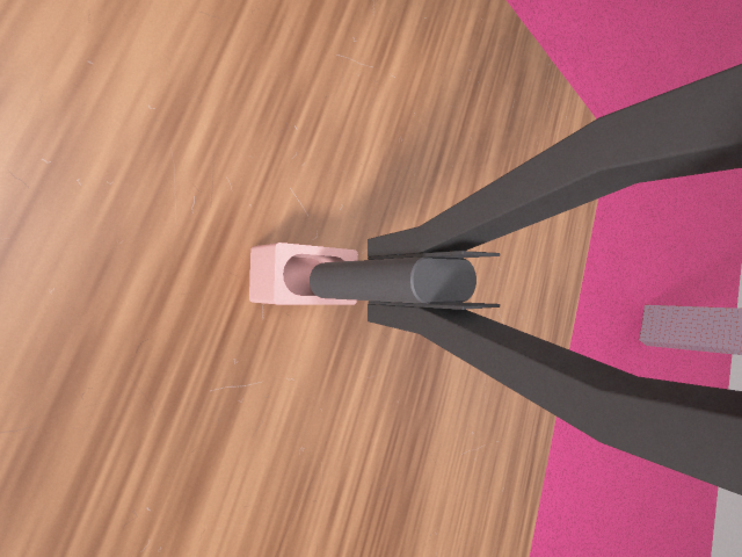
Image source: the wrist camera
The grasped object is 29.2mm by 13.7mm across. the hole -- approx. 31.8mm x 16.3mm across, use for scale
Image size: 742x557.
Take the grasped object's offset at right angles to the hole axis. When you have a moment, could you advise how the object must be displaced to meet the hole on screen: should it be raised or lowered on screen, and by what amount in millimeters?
Raised, 2.1 mm
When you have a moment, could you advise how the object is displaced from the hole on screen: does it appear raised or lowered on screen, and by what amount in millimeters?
Lowered, 2.1 mm
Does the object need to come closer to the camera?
Yes.
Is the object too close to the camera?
No.
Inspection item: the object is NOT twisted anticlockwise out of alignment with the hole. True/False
False
